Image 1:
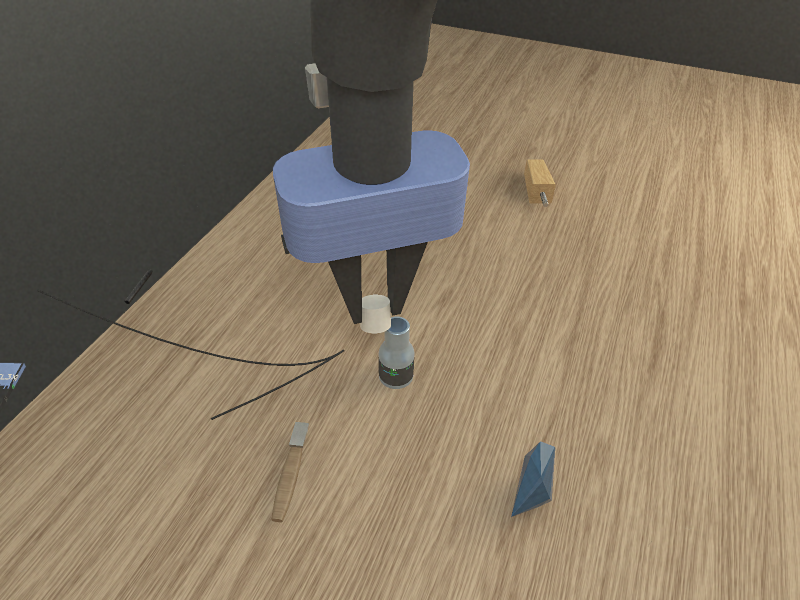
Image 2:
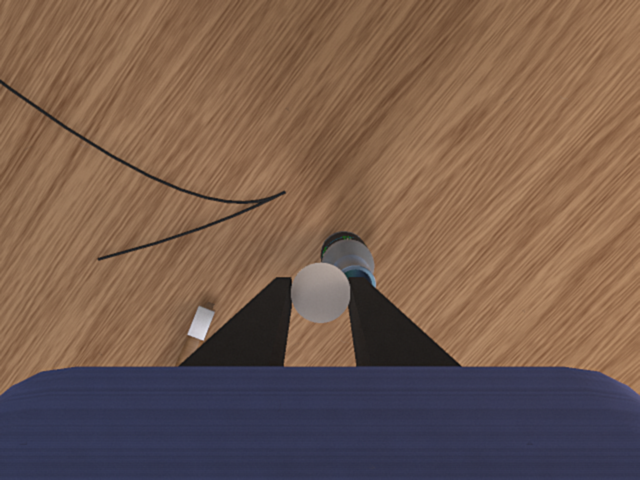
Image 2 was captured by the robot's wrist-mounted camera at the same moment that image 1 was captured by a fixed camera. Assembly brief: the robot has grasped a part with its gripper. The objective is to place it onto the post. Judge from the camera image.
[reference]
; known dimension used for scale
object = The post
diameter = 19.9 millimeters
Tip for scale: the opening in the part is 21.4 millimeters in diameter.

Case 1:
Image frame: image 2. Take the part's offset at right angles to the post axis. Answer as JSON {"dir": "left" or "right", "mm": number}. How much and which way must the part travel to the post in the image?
{"dir": "right", "mm": 17}
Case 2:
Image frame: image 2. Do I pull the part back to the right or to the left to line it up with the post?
right
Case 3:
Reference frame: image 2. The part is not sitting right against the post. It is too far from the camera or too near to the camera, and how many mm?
Too near to the camera, by 4 mm.
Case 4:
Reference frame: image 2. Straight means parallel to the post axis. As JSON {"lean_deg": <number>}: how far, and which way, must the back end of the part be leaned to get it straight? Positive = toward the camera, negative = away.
{"lean_deg": -15}
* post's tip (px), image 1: (397, 325)
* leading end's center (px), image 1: (375, 325)
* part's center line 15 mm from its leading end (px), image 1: (374, 308)
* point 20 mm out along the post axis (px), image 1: (397, 306)
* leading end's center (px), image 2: (318, 289)
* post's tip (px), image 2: (355, 285)
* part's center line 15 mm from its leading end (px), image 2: (320, 291)
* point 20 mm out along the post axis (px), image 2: (360, 301)
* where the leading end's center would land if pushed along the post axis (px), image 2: (318, 286)
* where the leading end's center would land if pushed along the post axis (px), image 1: (375, 329)
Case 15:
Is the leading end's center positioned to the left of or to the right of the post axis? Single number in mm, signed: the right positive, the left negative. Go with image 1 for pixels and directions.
-17
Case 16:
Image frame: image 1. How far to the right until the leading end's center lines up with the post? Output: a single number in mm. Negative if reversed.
17
